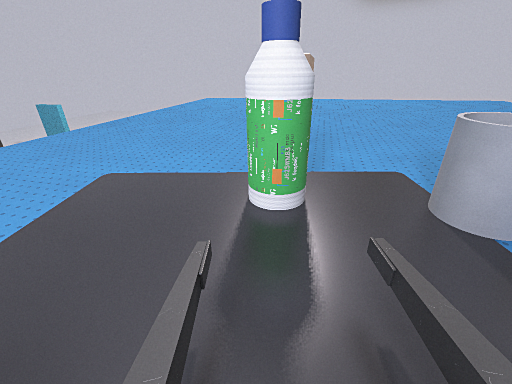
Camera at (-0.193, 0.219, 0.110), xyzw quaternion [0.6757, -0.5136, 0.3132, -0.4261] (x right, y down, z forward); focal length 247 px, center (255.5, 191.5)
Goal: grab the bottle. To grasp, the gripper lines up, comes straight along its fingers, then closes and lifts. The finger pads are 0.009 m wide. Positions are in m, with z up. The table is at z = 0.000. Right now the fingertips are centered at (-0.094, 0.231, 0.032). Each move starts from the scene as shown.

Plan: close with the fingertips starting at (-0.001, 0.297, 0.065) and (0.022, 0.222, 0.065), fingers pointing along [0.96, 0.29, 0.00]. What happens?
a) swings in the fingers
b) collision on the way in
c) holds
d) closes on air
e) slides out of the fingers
c

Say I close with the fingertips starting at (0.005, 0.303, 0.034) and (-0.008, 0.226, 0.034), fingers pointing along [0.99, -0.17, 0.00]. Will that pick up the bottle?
No.

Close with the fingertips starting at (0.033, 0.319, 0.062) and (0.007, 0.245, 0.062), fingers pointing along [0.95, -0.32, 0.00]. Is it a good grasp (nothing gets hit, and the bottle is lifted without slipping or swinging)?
No

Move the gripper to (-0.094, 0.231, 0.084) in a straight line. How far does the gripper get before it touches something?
All the way

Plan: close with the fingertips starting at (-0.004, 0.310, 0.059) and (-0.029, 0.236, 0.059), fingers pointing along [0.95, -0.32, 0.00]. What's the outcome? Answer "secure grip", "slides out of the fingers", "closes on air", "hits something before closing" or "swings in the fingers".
closes on air

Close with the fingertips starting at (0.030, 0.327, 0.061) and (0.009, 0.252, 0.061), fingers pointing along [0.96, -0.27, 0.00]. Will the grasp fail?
Yes

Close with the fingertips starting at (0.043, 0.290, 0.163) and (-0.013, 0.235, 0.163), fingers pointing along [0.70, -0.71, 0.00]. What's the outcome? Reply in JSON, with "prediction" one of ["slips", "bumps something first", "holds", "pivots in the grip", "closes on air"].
{"prediction": "closes on air"}

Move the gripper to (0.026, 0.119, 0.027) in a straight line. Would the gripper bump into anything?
Yes.
